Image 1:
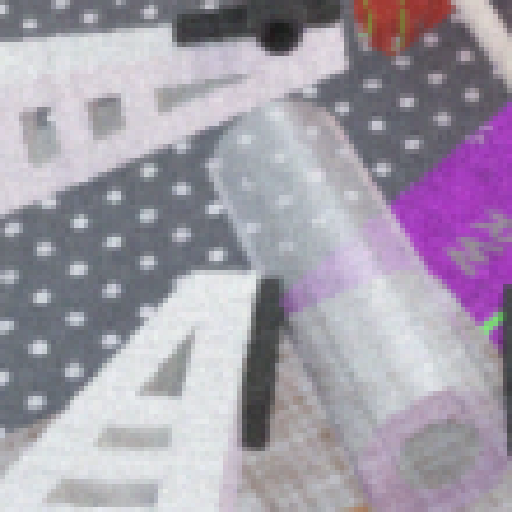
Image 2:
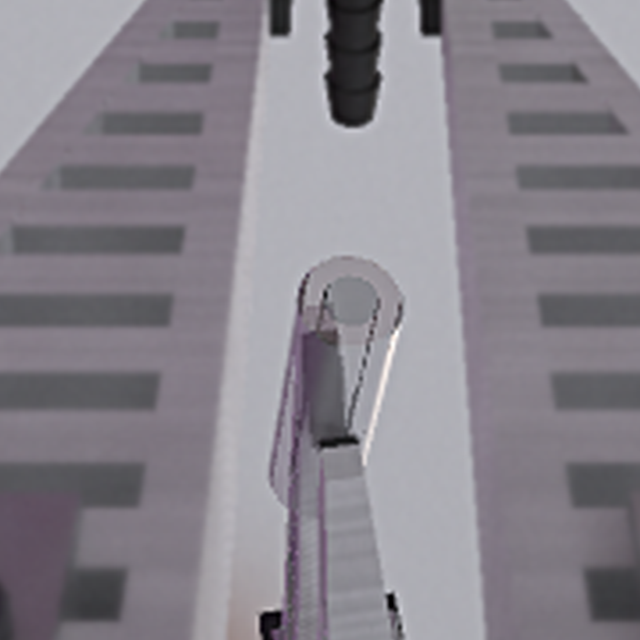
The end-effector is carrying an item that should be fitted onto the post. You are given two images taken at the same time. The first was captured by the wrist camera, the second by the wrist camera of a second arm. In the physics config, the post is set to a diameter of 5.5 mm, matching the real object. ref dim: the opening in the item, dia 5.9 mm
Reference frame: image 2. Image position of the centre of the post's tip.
(352, 113)

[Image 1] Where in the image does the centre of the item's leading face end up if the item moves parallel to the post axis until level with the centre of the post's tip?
(258, 36)

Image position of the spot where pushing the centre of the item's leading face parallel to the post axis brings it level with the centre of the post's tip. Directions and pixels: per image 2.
(354, 126)

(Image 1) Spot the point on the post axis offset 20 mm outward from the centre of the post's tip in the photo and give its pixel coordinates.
(297, 136)

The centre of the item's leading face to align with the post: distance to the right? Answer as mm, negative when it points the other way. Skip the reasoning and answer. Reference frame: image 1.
1.9

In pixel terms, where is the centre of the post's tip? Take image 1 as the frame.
(279, 34)

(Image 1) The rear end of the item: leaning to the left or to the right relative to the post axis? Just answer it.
Right

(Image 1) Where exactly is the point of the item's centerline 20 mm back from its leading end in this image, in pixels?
(355, 300)

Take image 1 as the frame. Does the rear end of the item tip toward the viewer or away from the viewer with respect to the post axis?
Away

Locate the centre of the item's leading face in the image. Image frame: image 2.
(351, 300)

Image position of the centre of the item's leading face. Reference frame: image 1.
(277, 158)

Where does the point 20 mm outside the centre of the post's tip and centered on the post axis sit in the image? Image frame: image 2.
(350, 263)

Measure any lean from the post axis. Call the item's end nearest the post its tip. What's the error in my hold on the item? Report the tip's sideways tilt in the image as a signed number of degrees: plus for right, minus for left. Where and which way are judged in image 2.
6°

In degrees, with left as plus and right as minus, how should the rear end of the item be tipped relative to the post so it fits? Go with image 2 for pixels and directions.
-6°

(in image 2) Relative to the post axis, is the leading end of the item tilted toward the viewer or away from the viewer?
Toward
